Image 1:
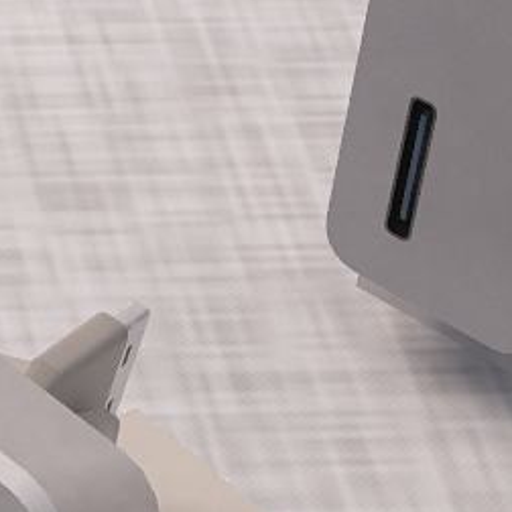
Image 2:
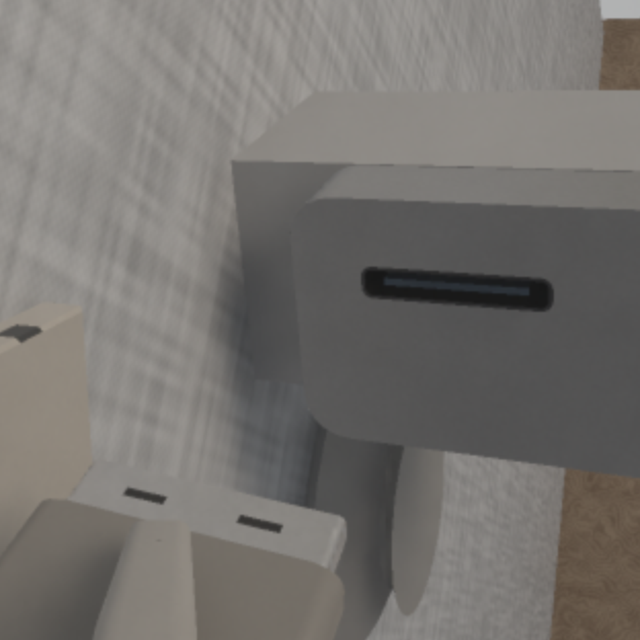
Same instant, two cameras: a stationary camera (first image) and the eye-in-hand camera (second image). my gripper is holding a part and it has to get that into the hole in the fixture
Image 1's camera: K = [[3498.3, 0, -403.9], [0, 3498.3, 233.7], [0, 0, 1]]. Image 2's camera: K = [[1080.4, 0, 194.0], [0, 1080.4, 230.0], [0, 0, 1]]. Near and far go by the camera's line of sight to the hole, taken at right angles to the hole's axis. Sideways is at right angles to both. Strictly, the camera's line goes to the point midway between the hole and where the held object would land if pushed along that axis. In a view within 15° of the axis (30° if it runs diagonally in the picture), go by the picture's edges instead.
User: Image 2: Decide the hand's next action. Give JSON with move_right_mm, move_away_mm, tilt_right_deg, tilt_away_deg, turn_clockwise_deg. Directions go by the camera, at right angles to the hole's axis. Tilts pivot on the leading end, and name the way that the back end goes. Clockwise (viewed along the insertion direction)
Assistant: {"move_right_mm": 12.4, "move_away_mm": 1.2, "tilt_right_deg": -4, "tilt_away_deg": -2, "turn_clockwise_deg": -7}
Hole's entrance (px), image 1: [410, 169]
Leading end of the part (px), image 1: [121, 366]
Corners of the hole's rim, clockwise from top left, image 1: [414, 97], [435, 108], [407, 240], [386, 229]
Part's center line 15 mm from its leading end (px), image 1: [71, 403]
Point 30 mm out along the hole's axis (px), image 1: [312, 237]
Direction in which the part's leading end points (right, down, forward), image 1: [0.67, -0.40, 0.63]
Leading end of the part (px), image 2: [215, 499]
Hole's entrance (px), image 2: [453, 288]
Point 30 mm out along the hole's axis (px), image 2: [407, 377]
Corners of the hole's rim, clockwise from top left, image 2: [364, 269], [549, 282], [549, 308], [365, 294]
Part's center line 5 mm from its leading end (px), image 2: [198, 529]
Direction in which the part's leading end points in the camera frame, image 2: [0.36, -0.43, 0.83]
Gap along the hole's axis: 73 mm
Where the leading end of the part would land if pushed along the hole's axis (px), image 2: [390, 244]
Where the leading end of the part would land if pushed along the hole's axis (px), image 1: [368, 196]
